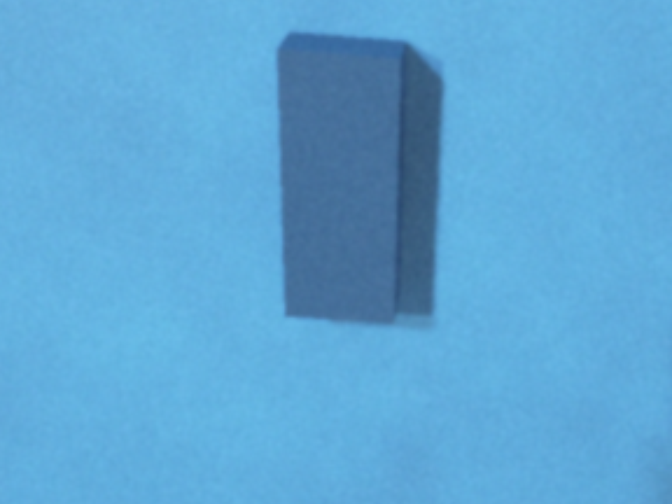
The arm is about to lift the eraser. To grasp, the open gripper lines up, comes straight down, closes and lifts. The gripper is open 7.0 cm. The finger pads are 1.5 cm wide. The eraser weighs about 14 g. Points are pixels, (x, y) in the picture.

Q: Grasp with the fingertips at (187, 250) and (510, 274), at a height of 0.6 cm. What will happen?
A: It's held firmly, and lifts cleanly.
